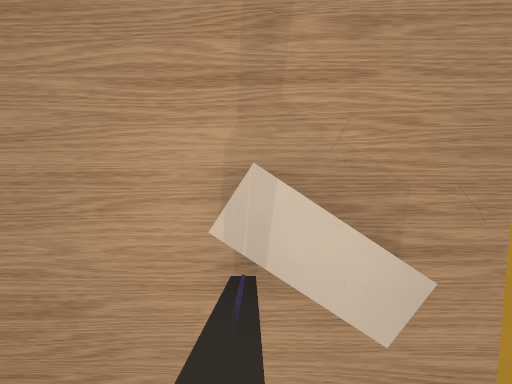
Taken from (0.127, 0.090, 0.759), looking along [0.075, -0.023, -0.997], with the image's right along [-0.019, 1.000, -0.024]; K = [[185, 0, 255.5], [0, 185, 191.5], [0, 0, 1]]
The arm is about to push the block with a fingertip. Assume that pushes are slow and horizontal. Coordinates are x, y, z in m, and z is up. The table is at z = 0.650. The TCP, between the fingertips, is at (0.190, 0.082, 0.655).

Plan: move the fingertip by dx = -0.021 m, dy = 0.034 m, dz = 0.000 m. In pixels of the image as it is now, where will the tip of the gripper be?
(304, 251)

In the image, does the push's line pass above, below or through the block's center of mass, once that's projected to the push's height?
Through it

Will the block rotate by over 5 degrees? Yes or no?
No
